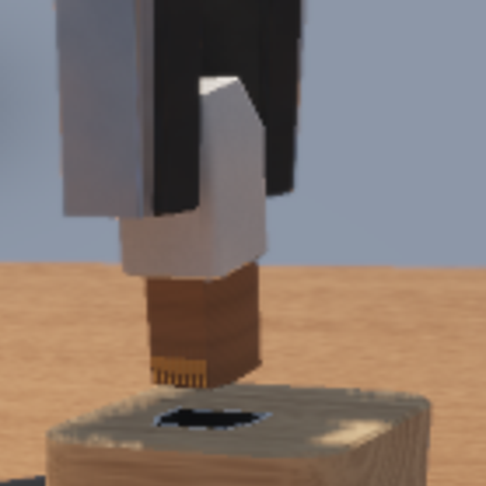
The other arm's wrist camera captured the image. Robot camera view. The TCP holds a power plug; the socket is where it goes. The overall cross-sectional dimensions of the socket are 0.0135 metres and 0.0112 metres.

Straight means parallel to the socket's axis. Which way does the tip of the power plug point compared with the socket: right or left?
Right
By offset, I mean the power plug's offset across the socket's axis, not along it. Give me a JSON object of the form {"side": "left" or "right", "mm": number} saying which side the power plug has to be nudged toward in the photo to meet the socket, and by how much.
{"side": "right", "mm": 0.9}
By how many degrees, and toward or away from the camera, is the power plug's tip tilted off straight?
8 degrees, away from the camera.
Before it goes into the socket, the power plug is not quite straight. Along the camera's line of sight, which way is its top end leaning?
Toward the camera
